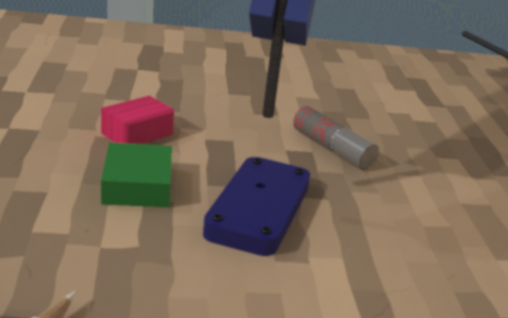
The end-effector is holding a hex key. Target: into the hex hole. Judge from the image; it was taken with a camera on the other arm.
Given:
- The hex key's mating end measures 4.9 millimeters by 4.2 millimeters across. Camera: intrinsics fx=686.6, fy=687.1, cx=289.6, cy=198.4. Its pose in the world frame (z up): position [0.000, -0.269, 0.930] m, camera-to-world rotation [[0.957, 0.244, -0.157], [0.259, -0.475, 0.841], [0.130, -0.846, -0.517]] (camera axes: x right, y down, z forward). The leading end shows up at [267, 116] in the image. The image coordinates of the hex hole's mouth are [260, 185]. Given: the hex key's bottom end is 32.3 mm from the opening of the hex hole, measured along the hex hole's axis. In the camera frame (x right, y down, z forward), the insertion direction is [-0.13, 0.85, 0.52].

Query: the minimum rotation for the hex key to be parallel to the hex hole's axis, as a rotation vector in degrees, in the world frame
[4, 1, 0]
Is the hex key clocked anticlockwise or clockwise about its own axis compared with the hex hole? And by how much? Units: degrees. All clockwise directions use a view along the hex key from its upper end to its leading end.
Unclear from this view: somewhere between 1° anticlockwise and 44° anticlockwise. A closer look or another angle would help.
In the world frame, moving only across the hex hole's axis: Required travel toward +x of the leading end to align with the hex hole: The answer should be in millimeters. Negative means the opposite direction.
1
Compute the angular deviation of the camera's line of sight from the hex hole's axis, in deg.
60°
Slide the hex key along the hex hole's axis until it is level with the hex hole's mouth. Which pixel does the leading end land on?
[259, 182]
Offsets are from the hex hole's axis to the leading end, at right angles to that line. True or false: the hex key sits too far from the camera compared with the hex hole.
True
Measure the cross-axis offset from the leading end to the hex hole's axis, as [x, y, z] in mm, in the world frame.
[1.2, -2.0, 0.0]
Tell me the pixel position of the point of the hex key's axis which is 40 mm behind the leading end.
[280, 21]
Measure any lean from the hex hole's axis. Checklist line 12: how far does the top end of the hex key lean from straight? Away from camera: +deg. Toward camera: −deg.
4°
